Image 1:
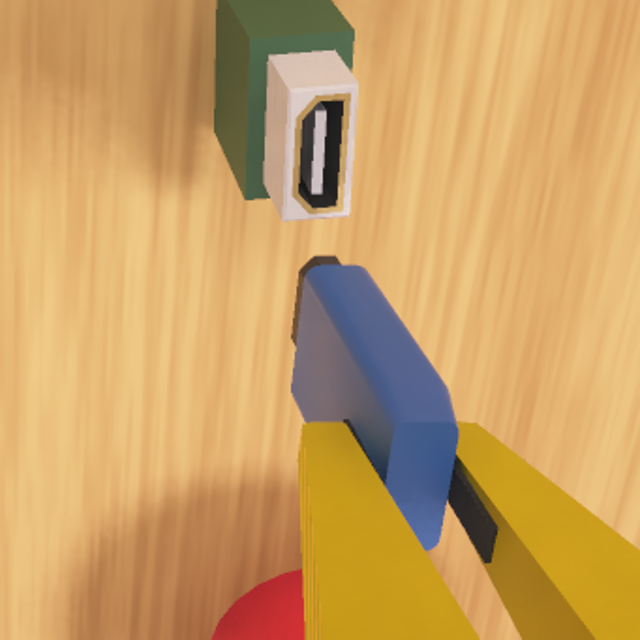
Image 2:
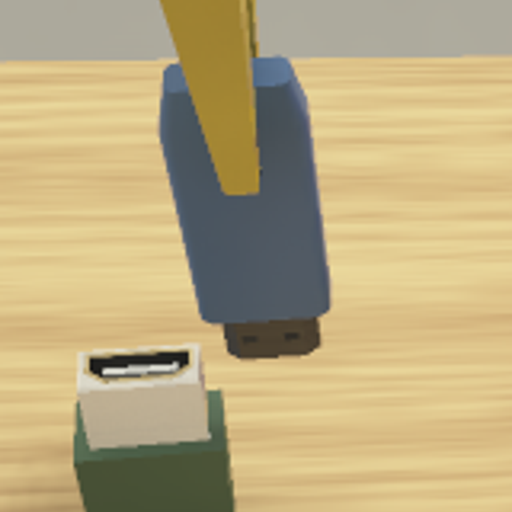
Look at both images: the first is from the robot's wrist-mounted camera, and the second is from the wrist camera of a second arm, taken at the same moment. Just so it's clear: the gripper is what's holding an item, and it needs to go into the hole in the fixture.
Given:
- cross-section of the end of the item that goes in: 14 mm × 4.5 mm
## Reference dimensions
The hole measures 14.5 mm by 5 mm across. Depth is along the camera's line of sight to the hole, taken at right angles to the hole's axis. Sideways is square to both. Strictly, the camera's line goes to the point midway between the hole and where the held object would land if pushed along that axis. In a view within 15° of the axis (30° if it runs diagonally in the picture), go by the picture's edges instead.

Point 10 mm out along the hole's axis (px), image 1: [339, 188]
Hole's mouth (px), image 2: [139, 365]
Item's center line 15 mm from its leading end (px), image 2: [261, 271]
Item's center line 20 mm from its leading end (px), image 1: [350, 371]
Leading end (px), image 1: [311, 303]
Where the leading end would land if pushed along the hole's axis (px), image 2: [275, 357]
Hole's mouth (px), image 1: [320, 155]
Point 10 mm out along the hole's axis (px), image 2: [130, 315]
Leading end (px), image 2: [274, 348]
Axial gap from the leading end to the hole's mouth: 1.9 mm
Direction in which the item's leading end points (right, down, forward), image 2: [0.02, 0.68, 0.74]
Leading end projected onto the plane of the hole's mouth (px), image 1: [308, 296]

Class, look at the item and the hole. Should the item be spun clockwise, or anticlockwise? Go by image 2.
anticlockwise
